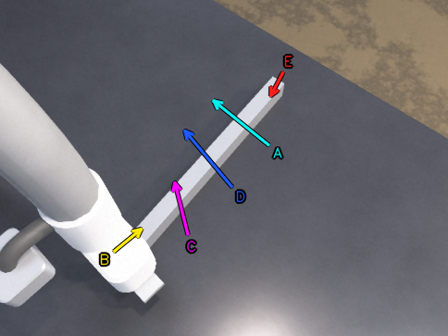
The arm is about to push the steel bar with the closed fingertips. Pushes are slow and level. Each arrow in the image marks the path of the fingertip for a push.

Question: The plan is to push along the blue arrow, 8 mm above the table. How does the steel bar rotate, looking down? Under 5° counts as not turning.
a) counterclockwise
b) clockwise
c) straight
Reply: b
